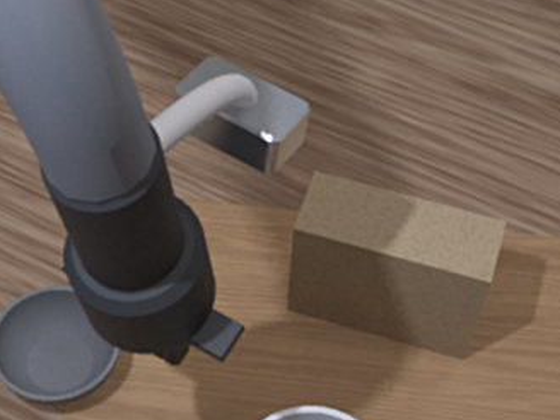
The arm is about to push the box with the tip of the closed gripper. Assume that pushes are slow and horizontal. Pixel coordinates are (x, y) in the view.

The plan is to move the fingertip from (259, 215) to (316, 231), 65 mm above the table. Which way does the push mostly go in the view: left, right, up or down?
right

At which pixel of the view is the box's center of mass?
(391, 268)

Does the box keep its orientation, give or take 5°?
Yes.
